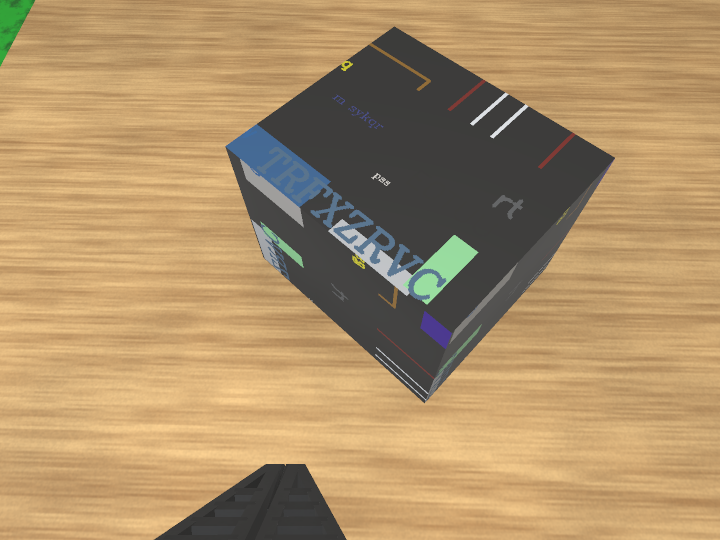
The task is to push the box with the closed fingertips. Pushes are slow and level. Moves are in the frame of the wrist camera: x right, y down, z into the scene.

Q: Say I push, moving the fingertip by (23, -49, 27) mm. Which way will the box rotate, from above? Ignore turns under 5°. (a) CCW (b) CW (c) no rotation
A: c

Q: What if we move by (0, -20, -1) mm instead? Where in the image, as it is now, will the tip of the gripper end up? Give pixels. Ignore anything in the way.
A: (285, 415)
